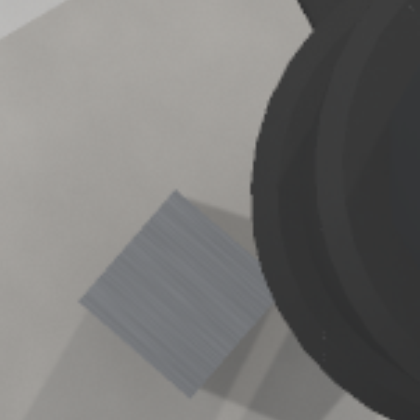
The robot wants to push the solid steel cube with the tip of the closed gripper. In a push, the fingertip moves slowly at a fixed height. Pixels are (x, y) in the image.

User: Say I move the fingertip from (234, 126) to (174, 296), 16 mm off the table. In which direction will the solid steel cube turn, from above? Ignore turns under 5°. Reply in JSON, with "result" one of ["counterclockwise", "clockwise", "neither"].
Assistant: {"result": "counterclockwise"}
